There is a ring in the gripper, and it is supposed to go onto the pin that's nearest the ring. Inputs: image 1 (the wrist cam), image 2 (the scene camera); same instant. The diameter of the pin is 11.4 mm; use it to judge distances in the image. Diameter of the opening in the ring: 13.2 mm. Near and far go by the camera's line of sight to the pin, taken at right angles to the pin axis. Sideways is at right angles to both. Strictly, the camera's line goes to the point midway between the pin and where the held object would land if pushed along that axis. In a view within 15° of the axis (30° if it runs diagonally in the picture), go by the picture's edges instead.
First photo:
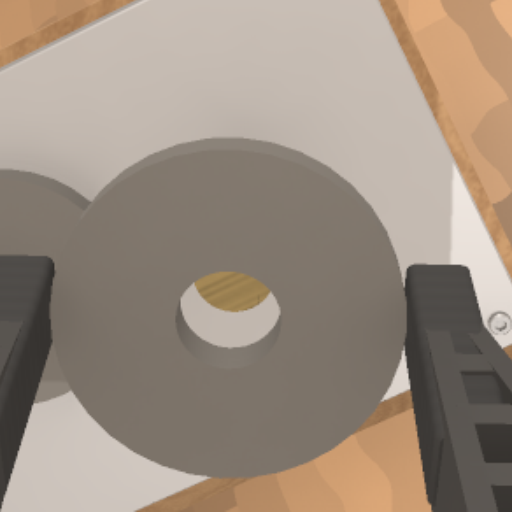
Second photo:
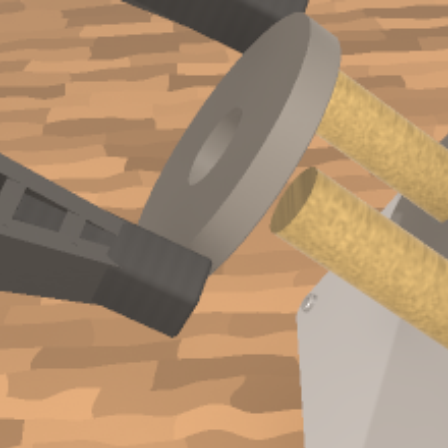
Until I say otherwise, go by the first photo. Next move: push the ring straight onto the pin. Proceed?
Yes. It's lined up and straight, so guide it straight on.
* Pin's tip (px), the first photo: (234, 273)
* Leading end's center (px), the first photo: (230, 301)
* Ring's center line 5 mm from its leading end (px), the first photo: (228, 318)
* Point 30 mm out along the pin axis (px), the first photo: (221, 385)
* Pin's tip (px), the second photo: (293, 199)
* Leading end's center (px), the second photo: (245, 166)
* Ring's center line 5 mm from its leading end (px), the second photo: (217, 147)
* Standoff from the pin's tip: 9 mm
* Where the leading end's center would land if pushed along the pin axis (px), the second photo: (293, 199)
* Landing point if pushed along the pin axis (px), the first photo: (234, 273)
